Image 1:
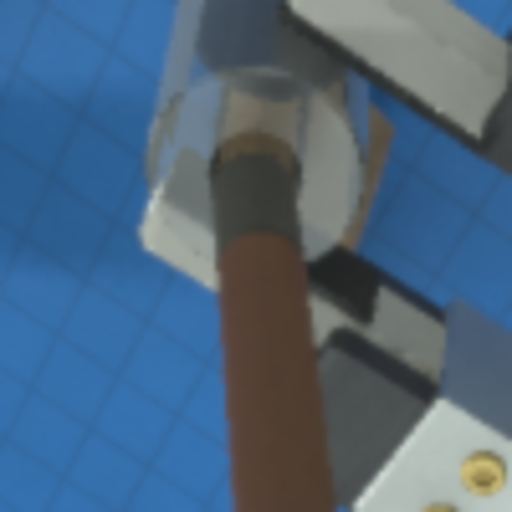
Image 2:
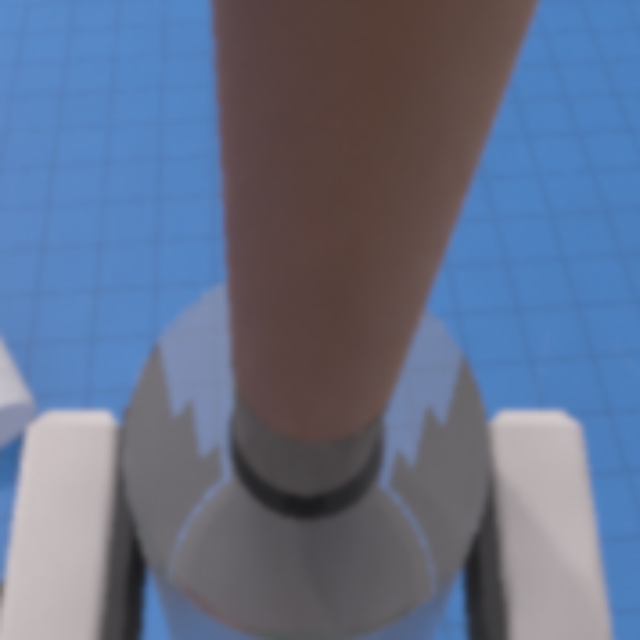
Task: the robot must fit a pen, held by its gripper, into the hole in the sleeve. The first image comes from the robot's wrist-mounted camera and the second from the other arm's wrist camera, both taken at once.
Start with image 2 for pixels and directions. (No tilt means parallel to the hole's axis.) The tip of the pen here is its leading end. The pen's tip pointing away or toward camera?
away
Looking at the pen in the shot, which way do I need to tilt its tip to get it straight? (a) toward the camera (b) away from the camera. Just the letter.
a
